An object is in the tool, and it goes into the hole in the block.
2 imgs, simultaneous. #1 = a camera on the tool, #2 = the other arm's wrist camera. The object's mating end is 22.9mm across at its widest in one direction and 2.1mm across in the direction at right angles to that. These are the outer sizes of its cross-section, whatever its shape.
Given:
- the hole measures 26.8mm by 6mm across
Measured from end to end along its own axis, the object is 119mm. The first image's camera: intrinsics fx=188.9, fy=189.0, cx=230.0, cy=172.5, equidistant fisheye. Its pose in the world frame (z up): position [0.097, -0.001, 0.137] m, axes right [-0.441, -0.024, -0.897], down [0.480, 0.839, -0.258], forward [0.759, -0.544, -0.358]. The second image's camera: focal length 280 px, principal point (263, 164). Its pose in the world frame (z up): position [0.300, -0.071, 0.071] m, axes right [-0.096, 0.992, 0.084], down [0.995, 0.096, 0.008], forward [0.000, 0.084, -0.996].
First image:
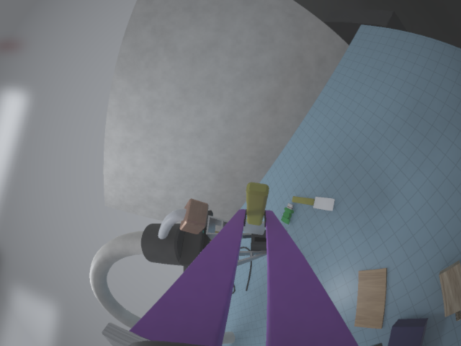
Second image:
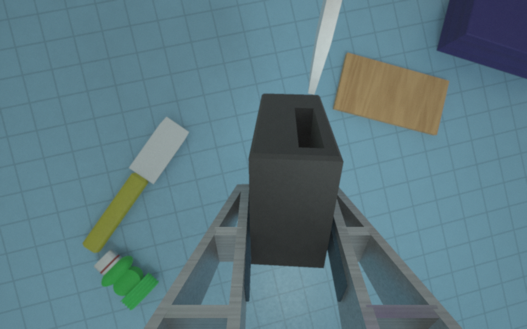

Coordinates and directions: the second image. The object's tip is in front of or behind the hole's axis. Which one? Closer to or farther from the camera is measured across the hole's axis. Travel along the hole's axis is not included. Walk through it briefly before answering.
The second image: tip at (311, 79), hole at (307, 125)
The first image: tip at (253, 233), hole at (265, 239)
Let g be the gap along the axis, d the offset away from the second image's camera, and s the offset to the right in the second image
s ≈ 0.0 mm
In the second image it looks 9.0 mm out along the axis: 0.92 g + 0.39 d = 9.0
In the first image it looks -15.3 mm across the axis (right is positive): 1.0 d + 0.07 s = -15.3
Solving: g = 16.3 mm, d = -15.3 mm
Answer: In front
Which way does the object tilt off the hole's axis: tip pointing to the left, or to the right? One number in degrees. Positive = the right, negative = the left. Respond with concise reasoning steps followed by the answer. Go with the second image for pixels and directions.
Tip at (311, 79)
10 mm back along its center line: (325, 23)
If it were straight, that would be at (317, 22)
The difference has a component of 7.7 px to the right
At about 5.67 px/mm, that's 7.7 / 5.67 = 1.4 mm
Its tail end leans asin(1.4 / 10) = 8° that way, so its tip points to the left
Answer: -8
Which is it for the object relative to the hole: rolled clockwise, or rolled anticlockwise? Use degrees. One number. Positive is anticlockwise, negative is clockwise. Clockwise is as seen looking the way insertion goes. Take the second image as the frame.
-6
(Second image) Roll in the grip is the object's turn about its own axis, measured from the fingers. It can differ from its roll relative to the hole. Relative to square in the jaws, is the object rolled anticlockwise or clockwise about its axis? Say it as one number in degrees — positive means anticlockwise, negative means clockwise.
-6
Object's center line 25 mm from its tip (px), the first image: (254, 227)
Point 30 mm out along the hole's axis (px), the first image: (267, 230)
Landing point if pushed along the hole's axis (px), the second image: (304, 151)
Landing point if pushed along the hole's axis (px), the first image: (253, 237)
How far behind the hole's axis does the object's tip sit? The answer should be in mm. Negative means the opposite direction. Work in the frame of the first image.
+0.3
